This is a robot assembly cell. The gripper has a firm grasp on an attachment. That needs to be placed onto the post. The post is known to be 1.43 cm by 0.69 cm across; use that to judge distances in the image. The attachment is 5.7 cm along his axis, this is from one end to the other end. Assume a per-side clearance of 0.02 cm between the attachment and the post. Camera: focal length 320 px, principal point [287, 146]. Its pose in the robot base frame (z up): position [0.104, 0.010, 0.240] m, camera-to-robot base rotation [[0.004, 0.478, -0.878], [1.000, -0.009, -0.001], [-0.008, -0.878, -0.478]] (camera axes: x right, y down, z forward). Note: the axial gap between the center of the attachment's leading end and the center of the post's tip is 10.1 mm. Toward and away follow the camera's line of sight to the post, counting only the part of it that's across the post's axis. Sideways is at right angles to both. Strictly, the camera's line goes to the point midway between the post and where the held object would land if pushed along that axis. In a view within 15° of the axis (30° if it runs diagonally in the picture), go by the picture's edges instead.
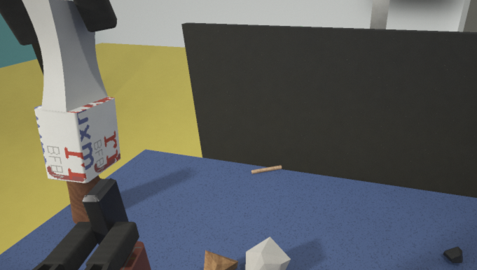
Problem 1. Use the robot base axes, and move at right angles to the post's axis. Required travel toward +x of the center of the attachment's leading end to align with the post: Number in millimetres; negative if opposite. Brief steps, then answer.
Move to the right ≈ 1.5 mm, along [-0.58, 0.81, -0.01]
Move further from the camera ≈ 2.0 mm, along [-0.81, -0.58, 0.01]
x: 1.5 × -0.58 + 2.0 × -0.81 = -2.5 mm
Final answer: -2.5

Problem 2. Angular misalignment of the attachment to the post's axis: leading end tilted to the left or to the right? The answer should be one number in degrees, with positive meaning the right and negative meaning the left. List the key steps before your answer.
Leading end at [87, 168]
50 mm back along its center line: [66, 22]
If it were straight, that would be at [36, 23]
The difference has a component of 29.3 px to the right
At about 3.96 px/mm, that's 29.3 / 3.96 = 7.4 mm
Its rear end leans asin(7.4 / 50) = 9° that way, so its leading end points to the left
Final answer: -9

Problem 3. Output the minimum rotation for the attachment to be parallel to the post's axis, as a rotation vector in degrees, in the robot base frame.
[6, 7, 0]

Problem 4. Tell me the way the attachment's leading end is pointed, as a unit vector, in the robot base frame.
[0.12, -0.11, -0.99]

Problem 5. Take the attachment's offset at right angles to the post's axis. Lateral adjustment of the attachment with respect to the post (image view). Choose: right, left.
Right

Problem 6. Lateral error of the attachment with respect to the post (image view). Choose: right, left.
Left

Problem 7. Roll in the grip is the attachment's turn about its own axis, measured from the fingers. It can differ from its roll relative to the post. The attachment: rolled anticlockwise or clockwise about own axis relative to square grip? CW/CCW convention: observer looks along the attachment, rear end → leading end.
clockwise

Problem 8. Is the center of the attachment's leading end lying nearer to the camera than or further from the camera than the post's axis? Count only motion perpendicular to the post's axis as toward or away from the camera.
nearer

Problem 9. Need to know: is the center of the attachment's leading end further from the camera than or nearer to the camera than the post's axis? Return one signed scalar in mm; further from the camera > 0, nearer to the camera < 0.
-2.0

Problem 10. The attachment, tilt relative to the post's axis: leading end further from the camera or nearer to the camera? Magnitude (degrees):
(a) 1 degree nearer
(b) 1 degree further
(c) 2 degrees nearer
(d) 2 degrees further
c

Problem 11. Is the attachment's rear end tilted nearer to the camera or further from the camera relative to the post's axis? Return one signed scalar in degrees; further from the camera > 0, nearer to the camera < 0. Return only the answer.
2

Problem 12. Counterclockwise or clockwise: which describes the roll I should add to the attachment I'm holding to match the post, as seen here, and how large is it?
Counterclockwise, 4°.

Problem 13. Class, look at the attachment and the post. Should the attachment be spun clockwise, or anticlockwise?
anticlockwise

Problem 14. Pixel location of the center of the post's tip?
[98, 186]

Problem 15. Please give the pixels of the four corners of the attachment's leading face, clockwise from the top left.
[46, 179], [87, 154], [121, 158], [86, 184]

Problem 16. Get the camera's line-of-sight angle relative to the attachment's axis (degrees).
65 degrees

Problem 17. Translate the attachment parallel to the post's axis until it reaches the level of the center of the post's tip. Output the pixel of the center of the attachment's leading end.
[95, 190]
